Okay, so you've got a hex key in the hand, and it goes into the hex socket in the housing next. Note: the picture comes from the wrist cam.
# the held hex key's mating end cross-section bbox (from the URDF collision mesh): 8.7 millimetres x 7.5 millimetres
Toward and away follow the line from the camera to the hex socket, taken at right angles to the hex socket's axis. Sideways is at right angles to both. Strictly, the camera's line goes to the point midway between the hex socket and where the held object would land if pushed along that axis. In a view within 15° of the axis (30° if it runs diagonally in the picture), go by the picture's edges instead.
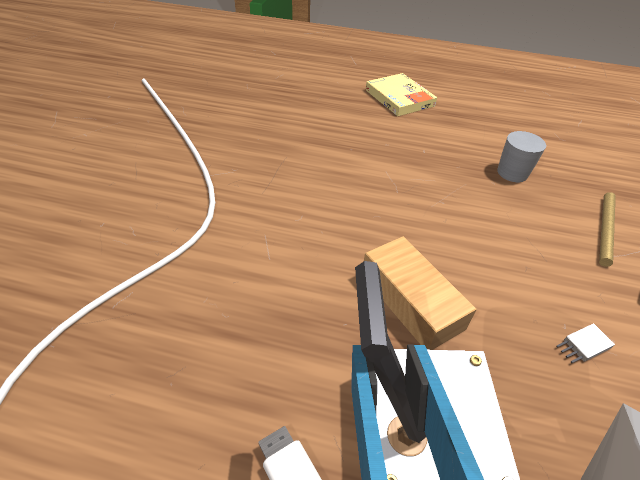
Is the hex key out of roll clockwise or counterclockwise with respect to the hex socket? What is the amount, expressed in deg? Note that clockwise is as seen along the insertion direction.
0.5 degrees counterclockwise
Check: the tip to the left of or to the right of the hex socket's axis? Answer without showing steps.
right
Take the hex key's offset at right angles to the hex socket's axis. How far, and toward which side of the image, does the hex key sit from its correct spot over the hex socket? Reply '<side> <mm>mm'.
right 3.1mm
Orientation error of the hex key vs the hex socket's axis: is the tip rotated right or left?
right
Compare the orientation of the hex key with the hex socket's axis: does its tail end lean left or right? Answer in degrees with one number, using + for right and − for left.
-17.3
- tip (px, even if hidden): [417, 432]
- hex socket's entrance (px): [407, 434]
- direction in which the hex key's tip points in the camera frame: [0.32, 0.66, 0.68]
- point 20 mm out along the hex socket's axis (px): [417, 415]
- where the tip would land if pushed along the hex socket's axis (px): [416, 434]
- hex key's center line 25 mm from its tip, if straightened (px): [430, 407]
